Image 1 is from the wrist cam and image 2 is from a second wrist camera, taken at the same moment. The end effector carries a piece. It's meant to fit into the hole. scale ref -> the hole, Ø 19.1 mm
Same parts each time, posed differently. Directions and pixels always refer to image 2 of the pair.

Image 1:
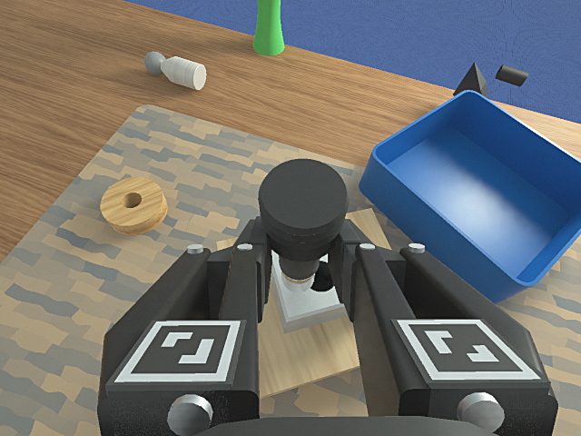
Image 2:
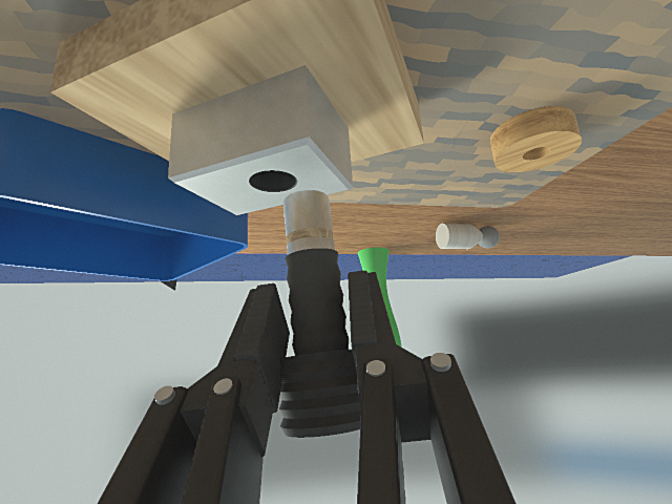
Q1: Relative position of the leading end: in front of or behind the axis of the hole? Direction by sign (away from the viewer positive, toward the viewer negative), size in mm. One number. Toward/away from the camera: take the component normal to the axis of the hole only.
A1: -9.0

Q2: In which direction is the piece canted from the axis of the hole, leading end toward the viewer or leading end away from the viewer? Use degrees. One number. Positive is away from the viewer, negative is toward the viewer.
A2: 1

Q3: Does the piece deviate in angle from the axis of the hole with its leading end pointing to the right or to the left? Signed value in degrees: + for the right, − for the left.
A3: -3

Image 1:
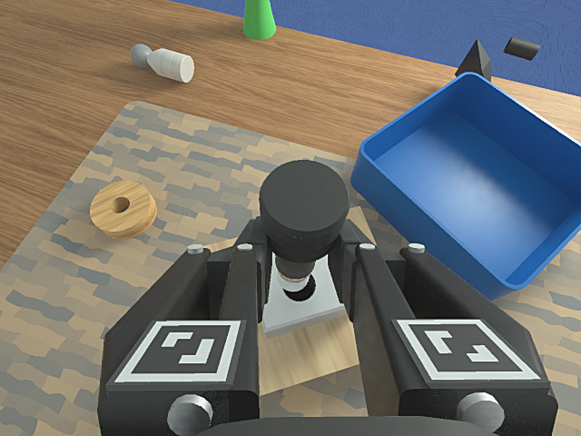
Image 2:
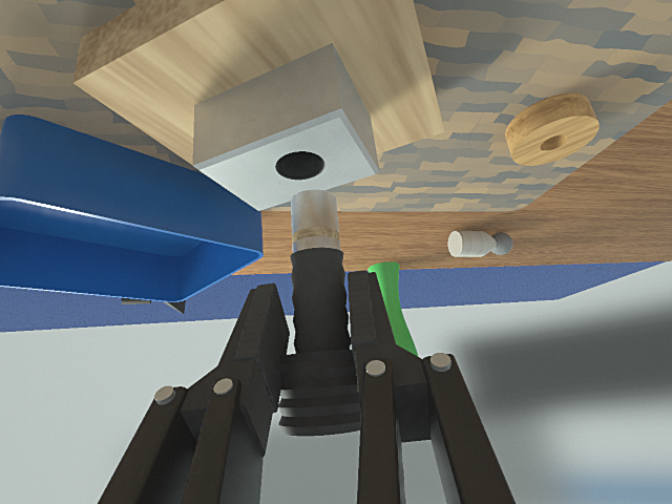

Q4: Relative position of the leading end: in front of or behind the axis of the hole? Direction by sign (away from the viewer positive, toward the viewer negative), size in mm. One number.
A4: 0.0

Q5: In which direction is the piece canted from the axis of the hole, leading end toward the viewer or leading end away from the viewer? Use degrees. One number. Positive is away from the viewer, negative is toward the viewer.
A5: -4

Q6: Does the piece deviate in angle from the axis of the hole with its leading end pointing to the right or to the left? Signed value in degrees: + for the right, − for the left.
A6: 2

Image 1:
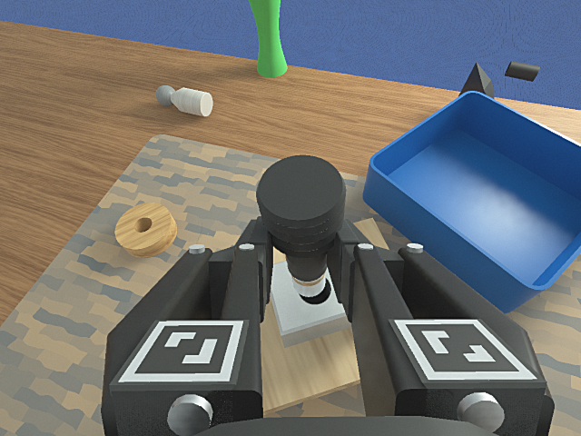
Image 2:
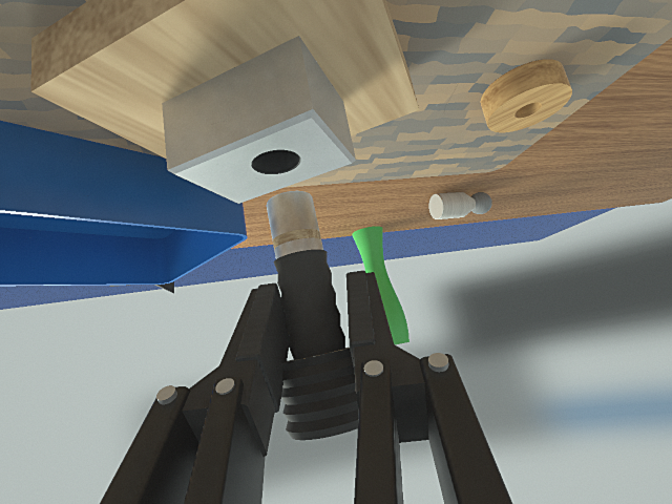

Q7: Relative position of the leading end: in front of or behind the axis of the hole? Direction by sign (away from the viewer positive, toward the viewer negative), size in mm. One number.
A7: -3.9

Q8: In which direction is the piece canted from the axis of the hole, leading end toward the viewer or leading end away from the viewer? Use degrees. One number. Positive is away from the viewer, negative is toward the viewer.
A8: -1

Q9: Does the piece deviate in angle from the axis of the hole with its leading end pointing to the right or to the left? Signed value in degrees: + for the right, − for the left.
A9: -2

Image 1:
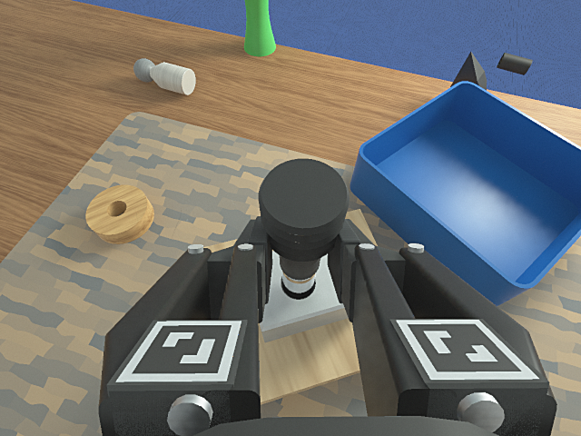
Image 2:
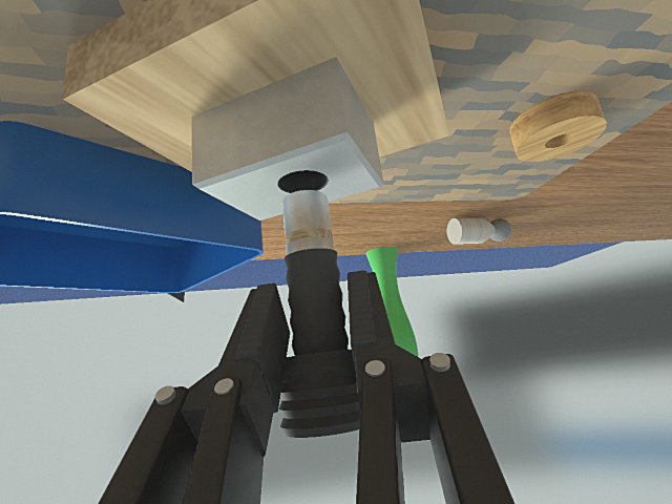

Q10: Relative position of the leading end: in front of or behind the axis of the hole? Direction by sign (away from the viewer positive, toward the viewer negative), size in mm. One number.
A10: 0.1

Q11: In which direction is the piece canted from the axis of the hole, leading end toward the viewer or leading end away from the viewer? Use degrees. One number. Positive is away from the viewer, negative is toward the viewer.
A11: 0

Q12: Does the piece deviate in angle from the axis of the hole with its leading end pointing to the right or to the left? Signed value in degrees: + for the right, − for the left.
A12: 0

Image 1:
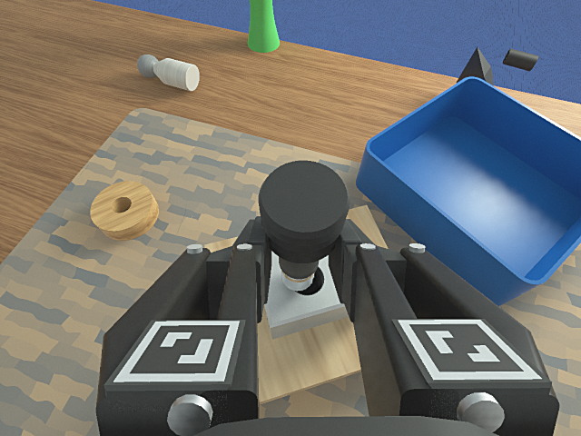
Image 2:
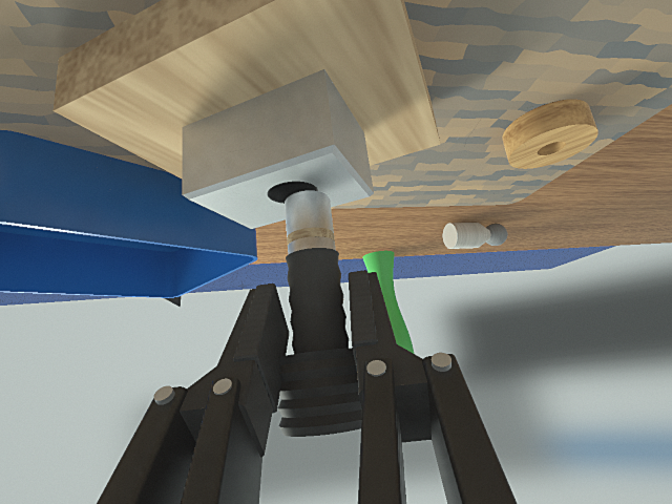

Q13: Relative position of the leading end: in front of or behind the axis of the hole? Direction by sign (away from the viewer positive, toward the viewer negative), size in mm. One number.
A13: -0.9

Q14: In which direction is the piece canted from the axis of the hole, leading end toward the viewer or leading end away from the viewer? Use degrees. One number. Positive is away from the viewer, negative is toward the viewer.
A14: 2

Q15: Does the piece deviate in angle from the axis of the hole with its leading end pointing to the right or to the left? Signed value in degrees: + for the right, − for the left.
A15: 1
